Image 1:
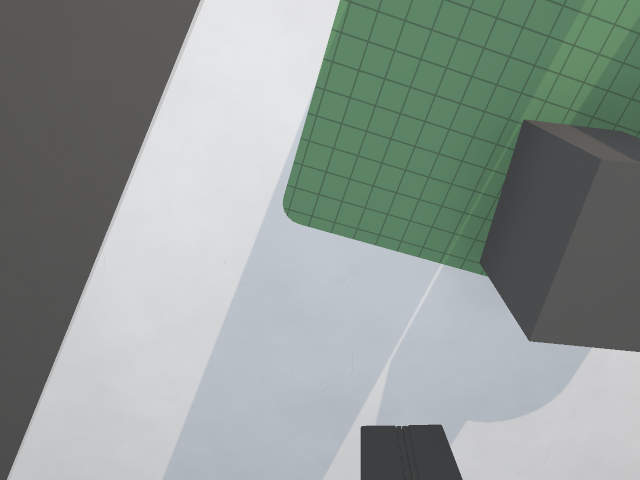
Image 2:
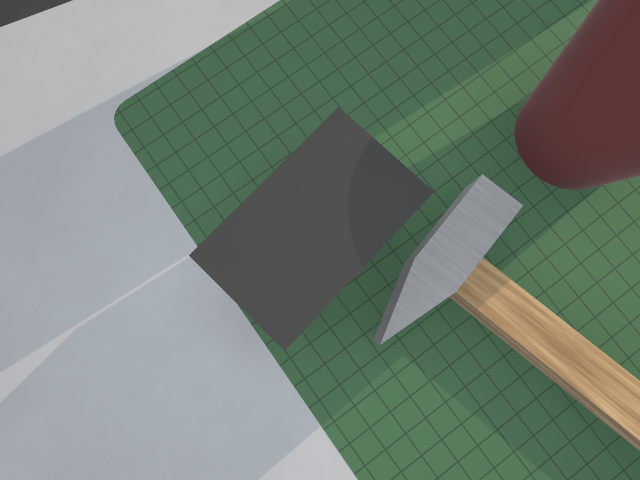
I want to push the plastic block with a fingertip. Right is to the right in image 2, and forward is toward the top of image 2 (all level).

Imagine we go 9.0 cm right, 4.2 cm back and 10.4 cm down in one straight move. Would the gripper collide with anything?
Yes
